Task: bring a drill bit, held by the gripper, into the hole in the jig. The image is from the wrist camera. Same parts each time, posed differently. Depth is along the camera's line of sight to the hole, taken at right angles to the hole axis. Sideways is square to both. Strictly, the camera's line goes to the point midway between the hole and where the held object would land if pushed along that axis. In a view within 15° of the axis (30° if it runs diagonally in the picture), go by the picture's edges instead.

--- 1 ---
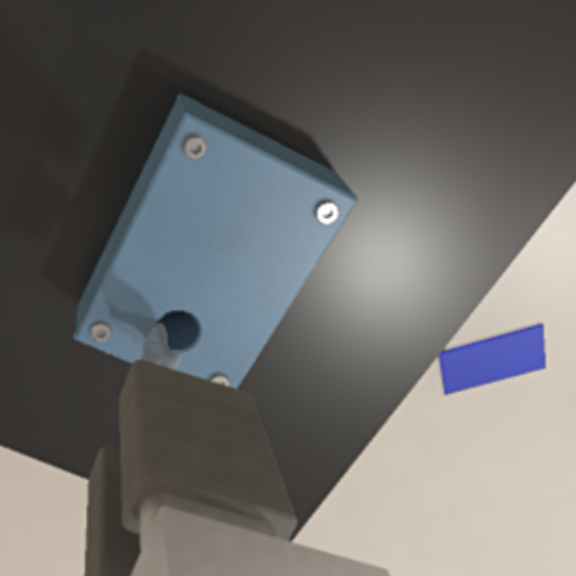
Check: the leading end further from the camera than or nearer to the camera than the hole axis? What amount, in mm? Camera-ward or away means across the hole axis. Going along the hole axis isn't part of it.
further, 1.3 mm
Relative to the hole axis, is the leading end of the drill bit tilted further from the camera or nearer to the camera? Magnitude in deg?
further, 4 degrees
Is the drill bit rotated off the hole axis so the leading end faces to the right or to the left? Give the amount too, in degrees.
left, 2 degrees
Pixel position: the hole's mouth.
(177, 331)
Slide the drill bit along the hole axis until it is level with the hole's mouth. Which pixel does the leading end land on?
(158, 338)
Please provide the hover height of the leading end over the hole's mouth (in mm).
1.4 mm

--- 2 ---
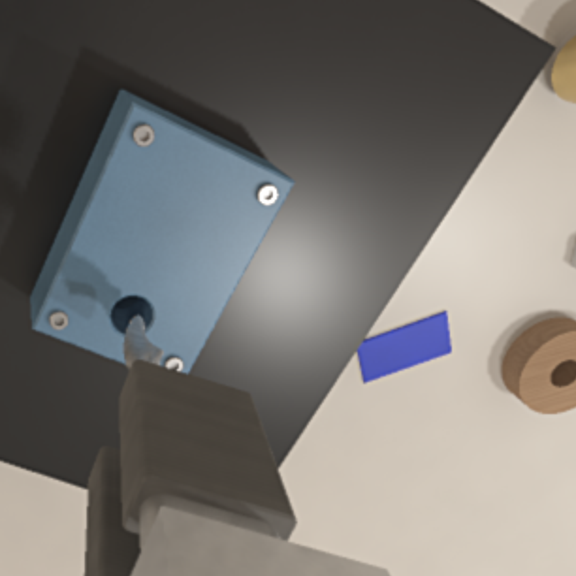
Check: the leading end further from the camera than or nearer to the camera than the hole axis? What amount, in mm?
further, 0.2 mm
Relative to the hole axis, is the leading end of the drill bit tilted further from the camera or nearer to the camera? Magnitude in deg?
0 degrees
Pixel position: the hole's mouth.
(131, 316)
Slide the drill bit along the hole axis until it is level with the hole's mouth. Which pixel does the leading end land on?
(130, 317)
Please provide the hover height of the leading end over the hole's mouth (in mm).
10.3 mm

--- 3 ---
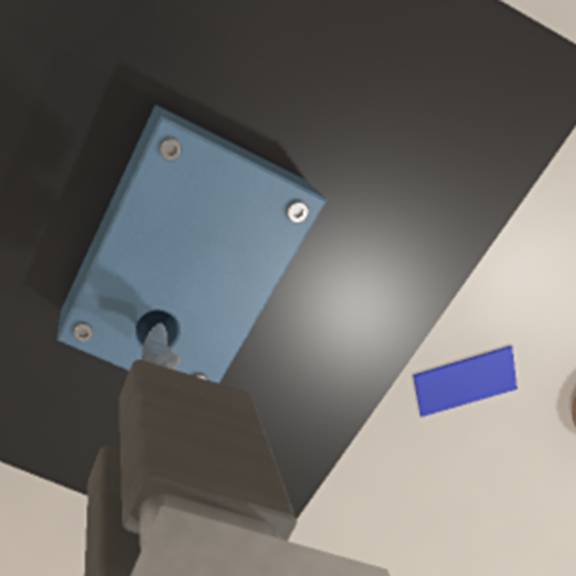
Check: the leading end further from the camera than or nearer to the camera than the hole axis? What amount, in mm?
0.0 mm
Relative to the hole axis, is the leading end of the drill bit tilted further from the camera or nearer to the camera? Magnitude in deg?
0 degrees
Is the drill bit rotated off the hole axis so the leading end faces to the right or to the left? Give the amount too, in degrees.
0 degrees
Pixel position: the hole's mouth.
(156, 331)
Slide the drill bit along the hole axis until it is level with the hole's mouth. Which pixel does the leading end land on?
(156, 331)
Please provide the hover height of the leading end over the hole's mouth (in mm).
6.7 mm

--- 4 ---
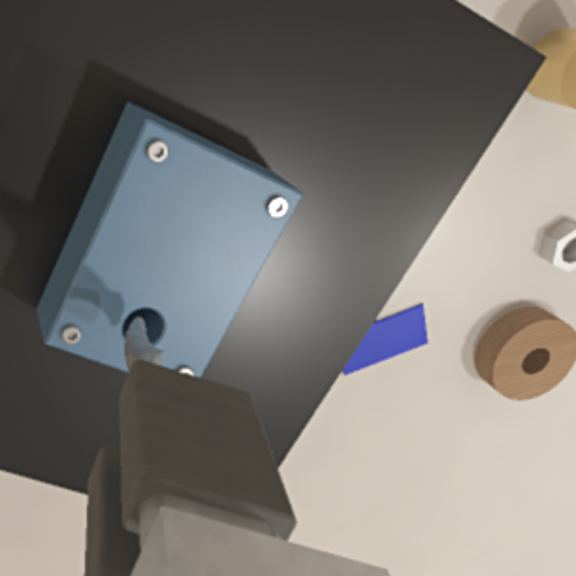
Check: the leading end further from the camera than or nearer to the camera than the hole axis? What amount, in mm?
nearer, 4.1 mm
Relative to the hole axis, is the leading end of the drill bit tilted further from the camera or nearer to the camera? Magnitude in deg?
further, 3 degrees
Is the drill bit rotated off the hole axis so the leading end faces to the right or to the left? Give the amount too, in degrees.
right, 3 degrees
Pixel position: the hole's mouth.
(143, 328)
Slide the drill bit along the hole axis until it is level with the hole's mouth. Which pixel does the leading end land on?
(130, 320)
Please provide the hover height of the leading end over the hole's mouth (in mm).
9.1 mm

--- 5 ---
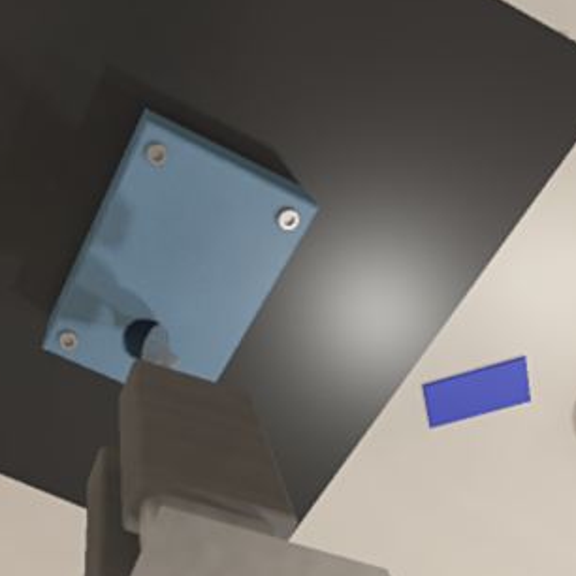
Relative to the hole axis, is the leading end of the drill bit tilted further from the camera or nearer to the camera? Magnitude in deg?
0 degrees
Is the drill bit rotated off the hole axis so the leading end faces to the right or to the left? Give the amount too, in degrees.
left, 2 degrees
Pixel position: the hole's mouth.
(144, 340)
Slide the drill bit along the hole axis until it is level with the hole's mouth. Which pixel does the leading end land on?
(158, 340)
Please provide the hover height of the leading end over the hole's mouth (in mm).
0.2 mm
